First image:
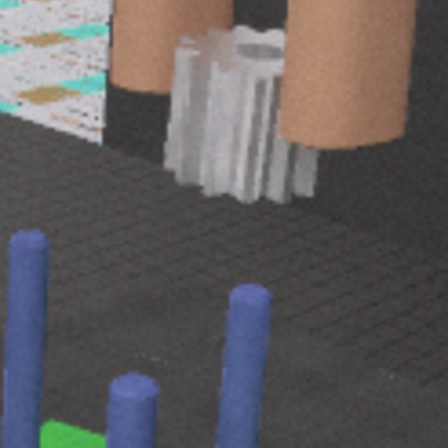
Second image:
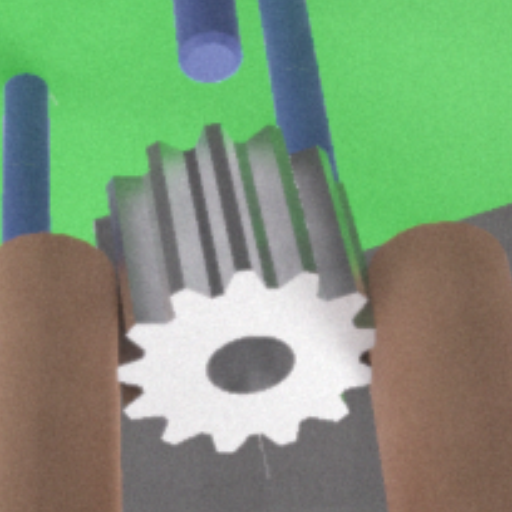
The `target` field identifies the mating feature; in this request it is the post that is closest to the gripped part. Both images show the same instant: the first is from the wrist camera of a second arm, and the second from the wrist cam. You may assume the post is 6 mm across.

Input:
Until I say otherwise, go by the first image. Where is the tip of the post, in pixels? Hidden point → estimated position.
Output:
(252,290)
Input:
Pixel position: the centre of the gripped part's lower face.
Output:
(246,171)
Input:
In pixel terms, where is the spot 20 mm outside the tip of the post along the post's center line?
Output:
(265,153)
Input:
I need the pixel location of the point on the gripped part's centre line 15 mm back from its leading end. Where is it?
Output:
(258,65)
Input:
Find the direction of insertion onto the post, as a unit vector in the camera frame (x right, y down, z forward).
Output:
[-0.07, 0.96, 0.26]
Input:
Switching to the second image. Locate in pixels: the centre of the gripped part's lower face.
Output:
(219,217)
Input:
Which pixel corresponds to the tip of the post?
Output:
(211,62)
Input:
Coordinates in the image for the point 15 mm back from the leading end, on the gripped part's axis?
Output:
(246,346)
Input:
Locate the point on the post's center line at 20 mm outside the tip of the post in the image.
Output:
(228,208)
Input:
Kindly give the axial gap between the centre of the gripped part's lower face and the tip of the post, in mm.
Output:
17.9 mm
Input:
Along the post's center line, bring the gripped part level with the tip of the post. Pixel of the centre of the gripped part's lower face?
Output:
(205,87)
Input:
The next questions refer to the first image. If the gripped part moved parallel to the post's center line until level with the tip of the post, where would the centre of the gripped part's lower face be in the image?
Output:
(234,293)
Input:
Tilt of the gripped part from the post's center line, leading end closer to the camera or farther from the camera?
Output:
farther
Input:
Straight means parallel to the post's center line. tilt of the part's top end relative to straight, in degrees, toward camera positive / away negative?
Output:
+4°
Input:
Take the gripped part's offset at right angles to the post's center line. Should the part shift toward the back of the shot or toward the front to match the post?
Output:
Toward the back
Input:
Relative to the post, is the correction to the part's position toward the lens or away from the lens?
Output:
Away from the lens
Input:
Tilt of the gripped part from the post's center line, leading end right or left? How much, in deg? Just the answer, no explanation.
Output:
left, 2°
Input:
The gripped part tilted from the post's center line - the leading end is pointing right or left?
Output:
left
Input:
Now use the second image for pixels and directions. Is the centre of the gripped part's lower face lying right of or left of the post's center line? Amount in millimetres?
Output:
left, 0.8 mm
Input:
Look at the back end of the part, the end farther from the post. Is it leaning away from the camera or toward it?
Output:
Away
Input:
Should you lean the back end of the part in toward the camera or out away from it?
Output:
toward
